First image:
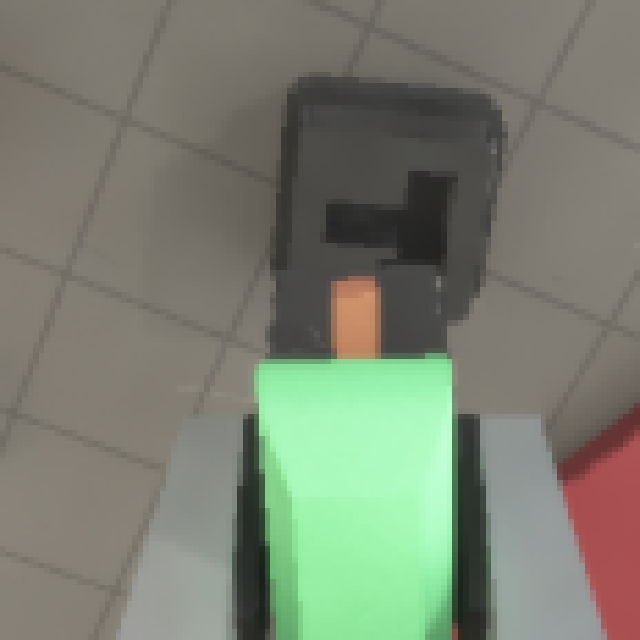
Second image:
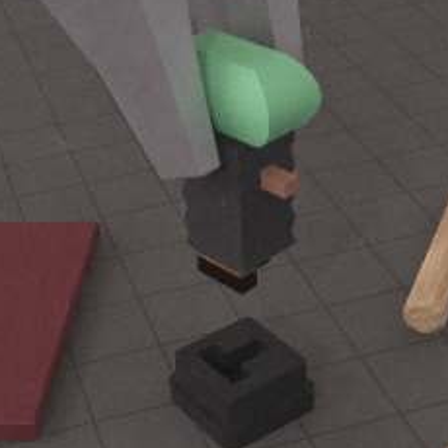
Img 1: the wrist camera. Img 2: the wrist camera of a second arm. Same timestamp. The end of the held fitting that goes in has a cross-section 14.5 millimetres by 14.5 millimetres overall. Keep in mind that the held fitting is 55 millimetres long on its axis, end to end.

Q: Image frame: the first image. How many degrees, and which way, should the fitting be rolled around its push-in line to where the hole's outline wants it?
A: 8° clockwise.

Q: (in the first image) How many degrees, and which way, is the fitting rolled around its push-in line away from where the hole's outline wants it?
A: 8° counterclockwise.

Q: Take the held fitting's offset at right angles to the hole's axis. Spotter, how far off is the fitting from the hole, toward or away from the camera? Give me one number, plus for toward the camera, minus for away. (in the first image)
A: -1.5 mm

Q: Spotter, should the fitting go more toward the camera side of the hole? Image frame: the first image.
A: Yes

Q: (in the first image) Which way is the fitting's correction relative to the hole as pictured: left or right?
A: Right

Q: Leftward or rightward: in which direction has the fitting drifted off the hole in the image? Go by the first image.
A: Leftward

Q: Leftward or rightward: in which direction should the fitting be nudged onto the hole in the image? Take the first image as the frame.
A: Rightward
